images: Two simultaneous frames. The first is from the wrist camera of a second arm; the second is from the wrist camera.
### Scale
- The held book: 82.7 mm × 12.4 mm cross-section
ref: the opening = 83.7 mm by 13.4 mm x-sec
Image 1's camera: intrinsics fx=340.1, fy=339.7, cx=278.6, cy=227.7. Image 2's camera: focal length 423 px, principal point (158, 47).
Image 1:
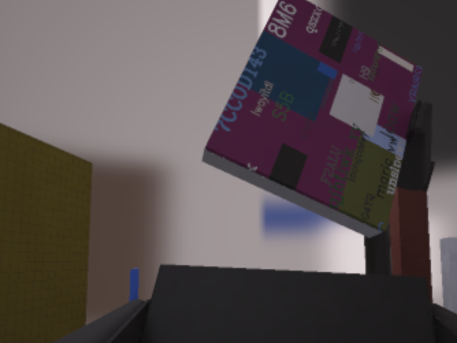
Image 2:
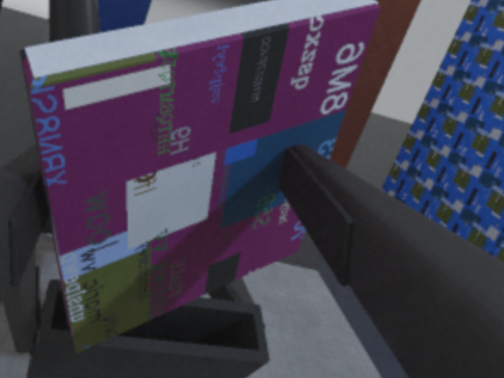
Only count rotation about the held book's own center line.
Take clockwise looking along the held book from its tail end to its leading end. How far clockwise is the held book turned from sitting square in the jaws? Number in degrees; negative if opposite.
-23

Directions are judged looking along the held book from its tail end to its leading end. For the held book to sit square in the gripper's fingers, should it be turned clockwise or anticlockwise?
Clockwise
